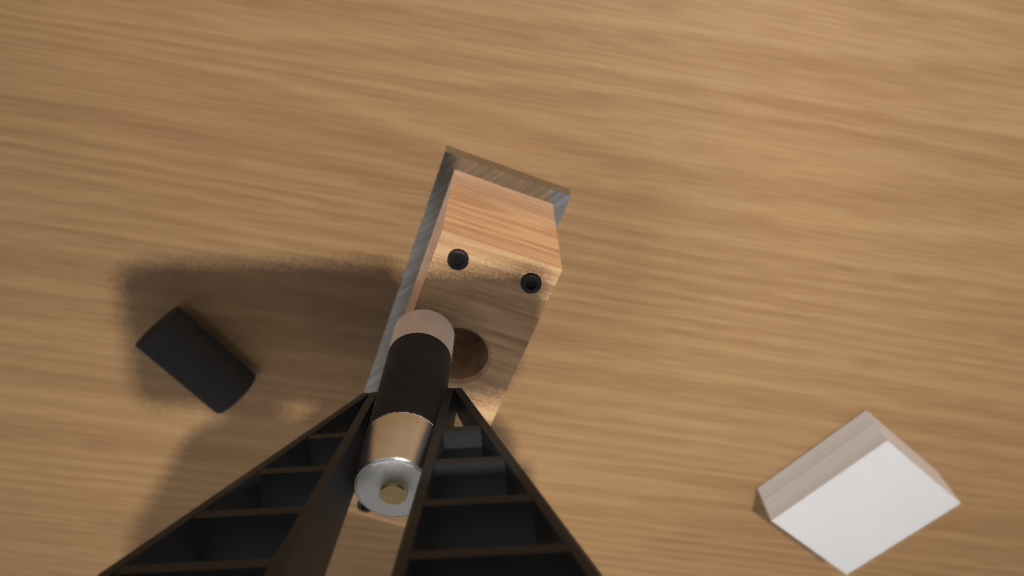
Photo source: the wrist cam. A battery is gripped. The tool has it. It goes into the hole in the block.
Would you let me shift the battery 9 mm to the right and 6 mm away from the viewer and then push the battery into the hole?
Yes. It's already straight, so go ahead.

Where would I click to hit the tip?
(424, 334)

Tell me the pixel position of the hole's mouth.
(457, 356)

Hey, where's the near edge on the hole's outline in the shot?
(461, 330)

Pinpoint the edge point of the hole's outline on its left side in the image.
(426, 351)

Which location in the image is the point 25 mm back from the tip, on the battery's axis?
(411, 400)

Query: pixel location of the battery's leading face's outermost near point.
(427, 308)

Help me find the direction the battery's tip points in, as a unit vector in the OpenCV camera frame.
[-0.01, -0.49, 0.87]

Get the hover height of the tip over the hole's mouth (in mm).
2

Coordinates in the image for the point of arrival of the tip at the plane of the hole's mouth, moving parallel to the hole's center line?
(425, 330)
